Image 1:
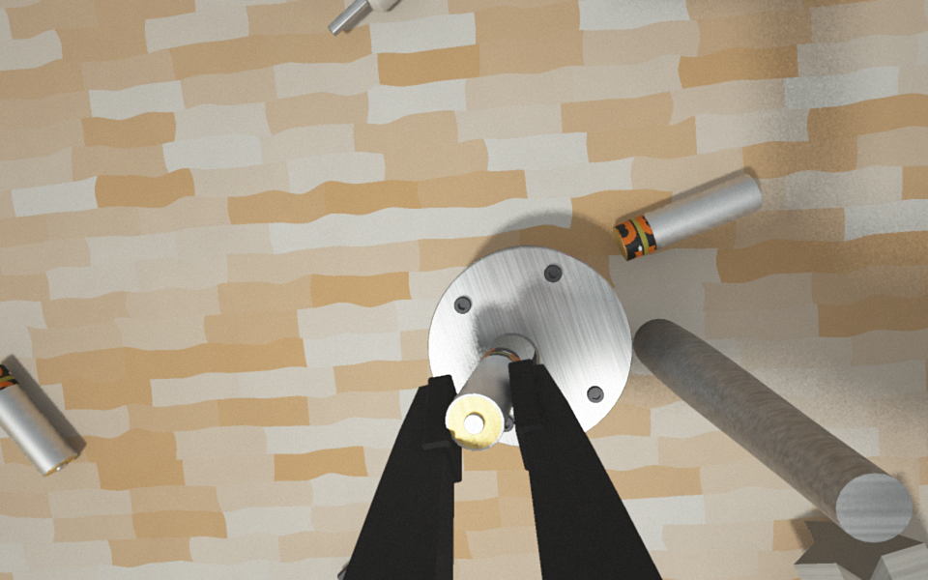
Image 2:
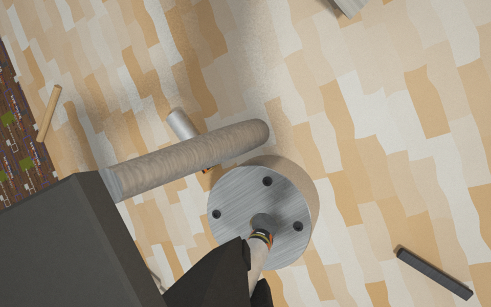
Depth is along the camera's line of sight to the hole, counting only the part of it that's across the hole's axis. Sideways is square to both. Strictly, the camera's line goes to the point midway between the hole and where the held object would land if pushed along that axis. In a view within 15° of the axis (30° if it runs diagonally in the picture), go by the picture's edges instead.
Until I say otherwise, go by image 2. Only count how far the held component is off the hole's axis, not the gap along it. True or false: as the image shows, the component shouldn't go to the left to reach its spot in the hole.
False
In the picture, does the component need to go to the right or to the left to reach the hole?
It needs to go to the left.
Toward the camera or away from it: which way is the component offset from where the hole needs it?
Away
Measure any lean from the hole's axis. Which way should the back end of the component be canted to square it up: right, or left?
It should be canted left.
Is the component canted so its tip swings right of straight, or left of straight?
Left
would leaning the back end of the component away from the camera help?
no
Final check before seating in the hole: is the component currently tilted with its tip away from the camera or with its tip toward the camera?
It is tilted with its tip 3° toward the camera.
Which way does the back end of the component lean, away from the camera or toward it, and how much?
Away from the camera, 3 degrees.
